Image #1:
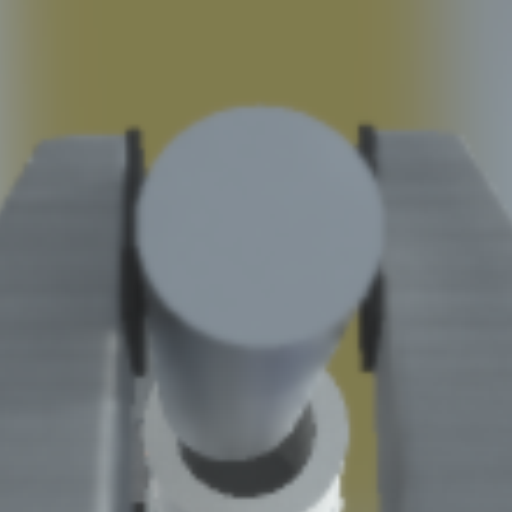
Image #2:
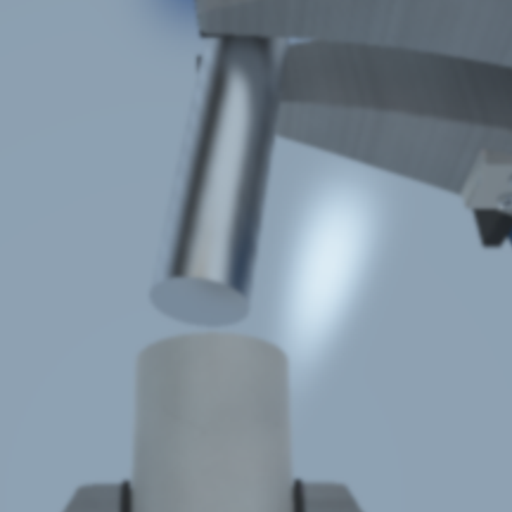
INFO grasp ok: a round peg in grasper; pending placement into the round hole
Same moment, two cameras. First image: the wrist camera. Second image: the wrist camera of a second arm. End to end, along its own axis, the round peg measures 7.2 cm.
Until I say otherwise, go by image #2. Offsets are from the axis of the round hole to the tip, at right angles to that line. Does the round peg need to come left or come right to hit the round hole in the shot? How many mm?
Right, 1.9 mm
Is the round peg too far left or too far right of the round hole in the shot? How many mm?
Left, 1.9 mm
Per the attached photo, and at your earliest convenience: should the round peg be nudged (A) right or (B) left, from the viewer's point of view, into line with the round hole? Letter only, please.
A
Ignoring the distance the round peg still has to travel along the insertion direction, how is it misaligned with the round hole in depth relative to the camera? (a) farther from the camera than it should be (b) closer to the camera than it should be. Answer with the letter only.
b
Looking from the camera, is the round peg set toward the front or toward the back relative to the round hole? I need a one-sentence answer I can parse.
It is set toward the front.
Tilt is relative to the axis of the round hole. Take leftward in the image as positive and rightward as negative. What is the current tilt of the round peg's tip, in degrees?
9°
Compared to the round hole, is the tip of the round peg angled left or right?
Left.
